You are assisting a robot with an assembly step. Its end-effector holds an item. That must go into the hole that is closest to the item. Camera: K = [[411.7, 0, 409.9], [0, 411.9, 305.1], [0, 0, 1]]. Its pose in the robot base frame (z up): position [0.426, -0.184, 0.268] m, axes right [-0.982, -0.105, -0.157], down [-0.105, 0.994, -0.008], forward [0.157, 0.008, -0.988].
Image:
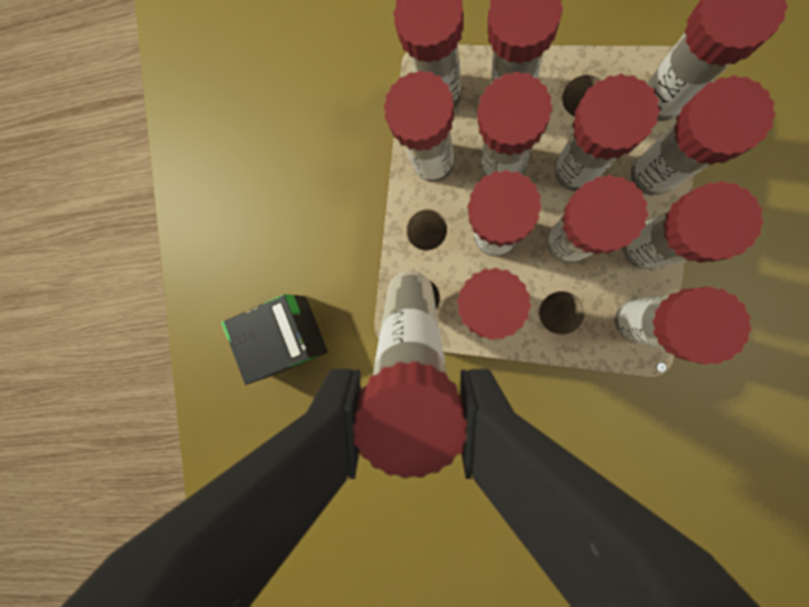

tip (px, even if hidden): [410, 291]
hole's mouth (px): [419, 298]
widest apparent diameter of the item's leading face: 40 px
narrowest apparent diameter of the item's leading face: 38 px
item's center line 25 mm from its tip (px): [410, 309]
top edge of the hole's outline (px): [419, 277]
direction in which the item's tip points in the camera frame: [0.00, -0.34, 0.94]

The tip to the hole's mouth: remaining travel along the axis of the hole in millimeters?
Unclear when looking along the axis: probably 0 to 22 mm. A side view would help.
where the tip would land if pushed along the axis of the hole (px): [415, 292]

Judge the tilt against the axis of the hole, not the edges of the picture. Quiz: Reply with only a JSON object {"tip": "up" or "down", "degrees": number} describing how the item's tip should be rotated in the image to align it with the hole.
{"tip": "down", "degrees": 20}

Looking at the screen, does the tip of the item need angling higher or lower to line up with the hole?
Lower

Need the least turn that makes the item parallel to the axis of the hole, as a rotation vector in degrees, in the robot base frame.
[19, 11, 0]

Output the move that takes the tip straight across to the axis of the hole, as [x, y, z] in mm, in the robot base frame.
[-2.3, 2.5, 0.0]

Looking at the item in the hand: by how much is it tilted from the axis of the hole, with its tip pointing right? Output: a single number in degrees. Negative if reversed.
-8

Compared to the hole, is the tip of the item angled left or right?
Left.

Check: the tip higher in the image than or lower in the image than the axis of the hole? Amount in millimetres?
2.8 mm higher

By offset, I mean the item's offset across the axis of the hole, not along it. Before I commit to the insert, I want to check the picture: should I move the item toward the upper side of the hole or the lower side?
Move it toward the lower side in the picture.

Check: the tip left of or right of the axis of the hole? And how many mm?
2.0 mm left

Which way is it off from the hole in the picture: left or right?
Left

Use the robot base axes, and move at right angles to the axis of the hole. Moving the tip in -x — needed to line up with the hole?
yes

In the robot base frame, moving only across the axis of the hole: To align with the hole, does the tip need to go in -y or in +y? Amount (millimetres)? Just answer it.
2.5 mm +y
